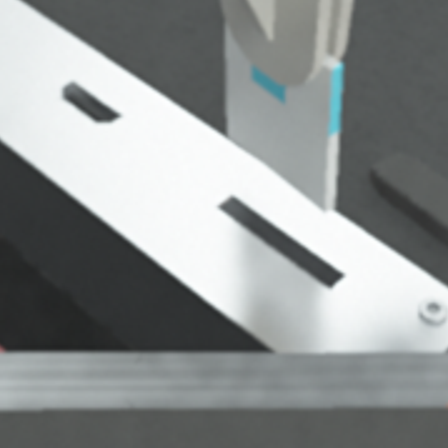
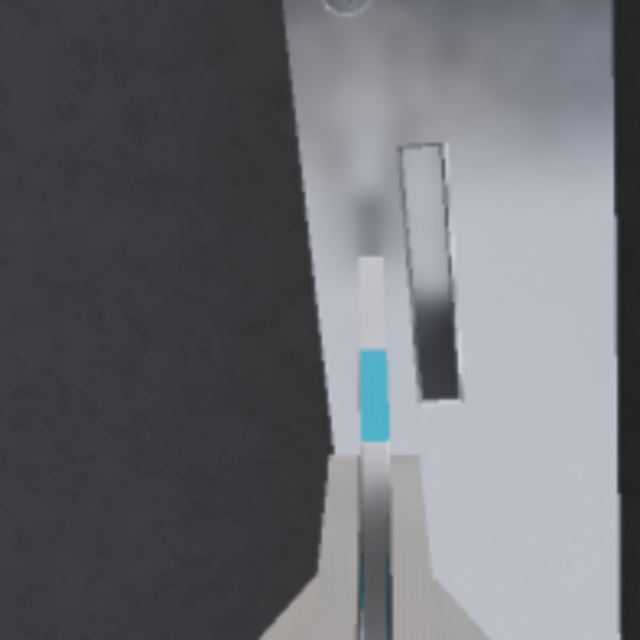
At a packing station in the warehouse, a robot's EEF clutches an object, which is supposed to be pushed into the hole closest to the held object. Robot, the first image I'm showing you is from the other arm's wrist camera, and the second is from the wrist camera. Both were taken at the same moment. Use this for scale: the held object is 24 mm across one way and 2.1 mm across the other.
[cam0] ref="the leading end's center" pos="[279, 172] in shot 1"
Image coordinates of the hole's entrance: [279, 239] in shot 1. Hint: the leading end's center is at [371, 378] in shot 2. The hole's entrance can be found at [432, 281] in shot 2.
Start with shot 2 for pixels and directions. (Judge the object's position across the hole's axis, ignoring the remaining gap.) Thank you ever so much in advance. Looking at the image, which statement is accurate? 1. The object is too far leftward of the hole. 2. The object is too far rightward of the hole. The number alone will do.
1
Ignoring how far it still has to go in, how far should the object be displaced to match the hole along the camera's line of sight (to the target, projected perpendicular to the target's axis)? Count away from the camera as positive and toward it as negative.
-5.9 mm
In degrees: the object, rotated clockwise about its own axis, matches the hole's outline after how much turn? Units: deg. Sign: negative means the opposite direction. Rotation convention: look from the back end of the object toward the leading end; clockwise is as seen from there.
-5
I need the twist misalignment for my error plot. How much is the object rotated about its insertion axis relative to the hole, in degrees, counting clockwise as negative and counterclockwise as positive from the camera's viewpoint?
-5°
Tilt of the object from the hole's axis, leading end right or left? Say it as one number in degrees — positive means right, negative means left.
0
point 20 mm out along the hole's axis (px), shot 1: [280, 156]
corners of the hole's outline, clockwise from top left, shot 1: [216, 206], [231, 194], [345, 275], [330, 288]
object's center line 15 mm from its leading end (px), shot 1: [280, 108]
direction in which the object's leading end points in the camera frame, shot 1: [0.02, 0.76, 0.65]
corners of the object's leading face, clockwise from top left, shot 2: [358, 255], [383, 255], [382, 491], [360, 491]
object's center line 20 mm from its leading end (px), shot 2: [373, 494]
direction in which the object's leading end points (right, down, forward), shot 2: [-0.02, -0.52, 0.85]
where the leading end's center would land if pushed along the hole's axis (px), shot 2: [370, 342]
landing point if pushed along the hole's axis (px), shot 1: [278, 201]
